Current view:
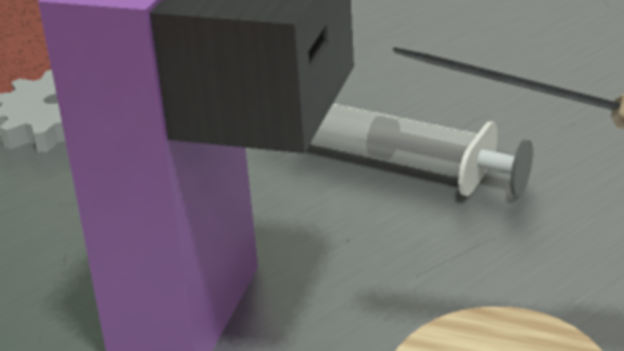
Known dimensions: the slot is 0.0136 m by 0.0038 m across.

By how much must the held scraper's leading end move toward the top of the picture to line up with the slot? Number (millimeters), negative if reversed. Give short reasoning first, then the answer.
Tip at (394, 50), slot at (318, 47)
Gap along the axis ≈ 17.1 mm
Pushed straight in, it lands at (322, 44)
Its miss has a component of 3.0 px toward the top of the picture
Scale that way ≈ 4.31 px/mm
Offset = 3.0 / 4.31 = 0.7 mm
=> -0.7

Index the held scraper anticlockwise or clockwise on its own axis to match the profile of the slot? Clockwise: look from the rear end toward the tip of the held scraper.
Anticlockwise

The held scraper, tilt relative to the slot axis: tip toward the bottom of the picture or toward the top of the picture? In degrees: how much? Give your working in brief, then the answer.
Tip at (394, 50)
50 mm back along its center line: (605, 103)
If it were straight, that would be at (612, 68)
The difference has a component of 36.8 px toward the bottom of the picture
At about 4.42 px/mm, that's 36.8 / 4.42 = 8.3 mm
Its rear end leans asin(8.3 / 50) = 10° that way, so its tip points toward the top of the picture
=> 10 deg up

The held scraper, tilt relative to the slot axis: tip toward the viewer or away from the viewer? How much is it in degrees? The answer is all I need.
8 deg toward
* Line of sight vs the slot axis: 74 deg
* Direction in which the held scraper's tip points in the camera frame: [-0.97, -0.25, 0.03]
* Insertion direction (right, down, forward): [-0.98, -0.08, 0.17]
